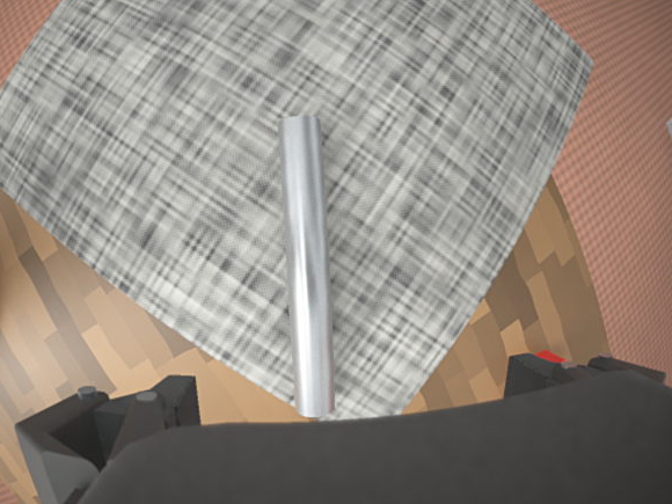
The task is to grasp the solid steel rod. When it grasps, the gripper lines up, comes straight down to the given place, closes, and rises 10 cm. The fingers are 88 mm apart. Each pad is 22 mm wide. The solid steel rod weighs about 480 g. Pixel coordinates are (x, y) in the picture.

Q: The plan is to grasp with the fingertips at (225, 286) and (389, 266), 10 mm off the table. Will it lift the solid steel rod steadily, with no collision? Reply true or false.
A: true
